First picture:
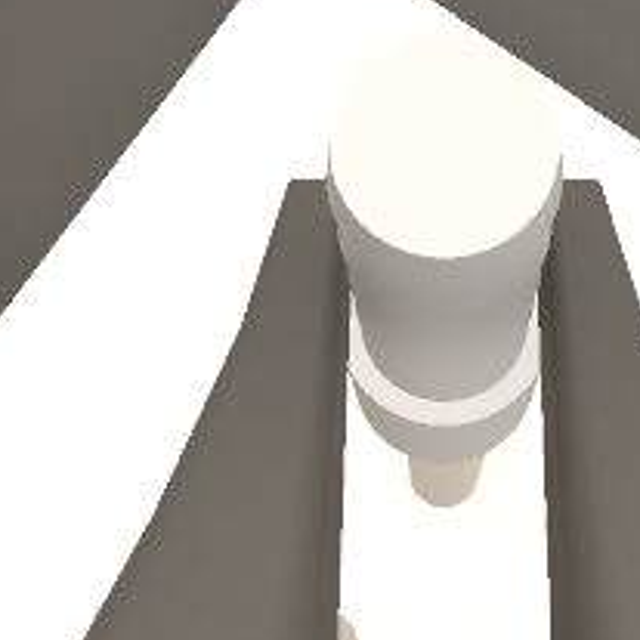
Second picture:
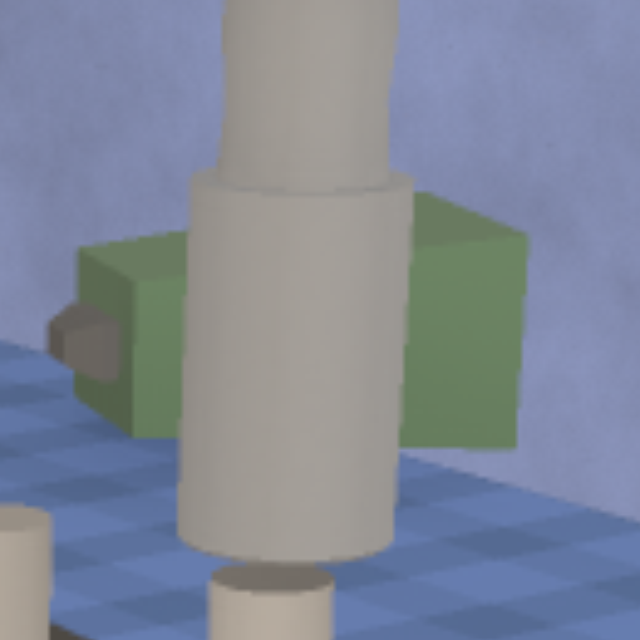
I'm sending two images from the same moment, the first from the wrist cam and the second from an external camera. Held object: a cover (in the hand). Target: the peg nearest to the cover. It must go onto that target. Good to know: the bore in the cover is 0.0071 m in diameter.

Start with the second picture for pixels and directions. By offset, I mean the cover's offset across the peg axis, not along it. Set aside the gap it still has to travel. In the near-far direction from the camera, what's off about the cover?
It's too far from the camera.
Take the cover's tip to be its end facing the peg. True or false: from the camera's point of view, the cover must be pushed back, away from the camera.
False
